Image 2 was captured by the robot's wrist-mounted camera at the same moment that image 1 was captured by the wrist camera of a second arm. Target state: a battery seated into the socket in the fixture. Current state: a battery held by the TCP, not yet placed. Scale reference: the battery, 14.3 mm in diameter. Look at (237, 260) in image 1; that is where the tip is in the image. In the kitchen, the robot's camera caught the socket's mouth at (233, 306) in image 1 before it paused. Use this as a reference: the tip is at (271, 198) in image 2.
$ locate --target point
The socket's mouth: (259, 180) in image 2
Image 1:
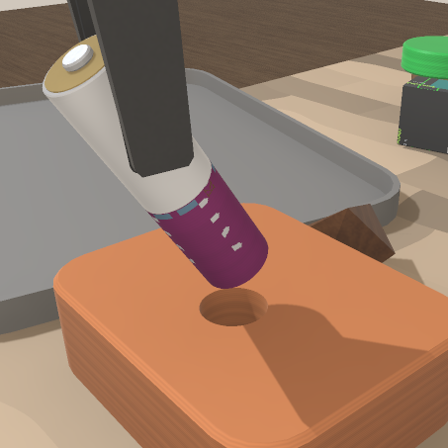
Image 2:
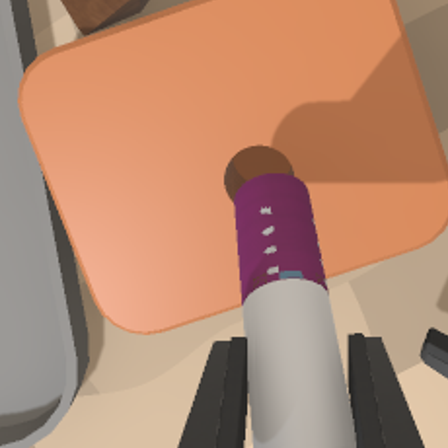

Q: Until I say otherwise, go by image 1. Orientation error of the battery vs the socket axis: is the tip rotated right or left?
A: right
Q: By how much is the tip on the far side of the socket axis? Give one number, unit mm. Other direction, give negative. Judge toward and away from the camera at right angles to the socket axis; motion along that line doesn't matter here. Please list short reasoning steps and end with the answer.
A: Image 1: tip at (237, 260), socket at (233, 306)
Image 2: tip at (271, 198), socket at (259, 180)
Let g be the gap along the axis, d the offset away from image 1's camera, and s the offset to the right in image 1
s ≈ 1.0 mm
In image 1 it looks 9.1 mm out along the axis: 0.83 g + 0.56 d = 9.1
In image 2 it looks 2.8 mm across the axis (right is positive): -0.99 d + 0.16 s = 2.8
Solving: g = 12.8 mm, d = -2.7 mm
So: -2.7
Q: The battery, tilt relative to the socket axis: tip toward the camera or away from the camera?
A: away
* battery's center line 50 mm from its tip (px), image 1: (80, 61)
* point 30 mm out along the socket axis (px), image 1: (229, 176)
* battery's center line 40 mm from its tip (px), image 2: (300, 407)
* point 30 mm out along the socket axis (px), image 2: (251, 230)
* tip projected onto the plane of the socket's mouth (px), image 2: (273, 179)
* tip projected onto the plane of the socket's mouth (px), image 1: (238, 313)
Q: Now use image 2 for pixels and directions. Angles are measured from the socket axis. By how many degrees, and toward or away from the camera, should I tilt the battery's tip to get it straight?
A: 30 degrees, away from the camera.
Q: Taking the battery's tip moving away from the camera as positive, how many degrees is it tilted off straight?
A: -30°
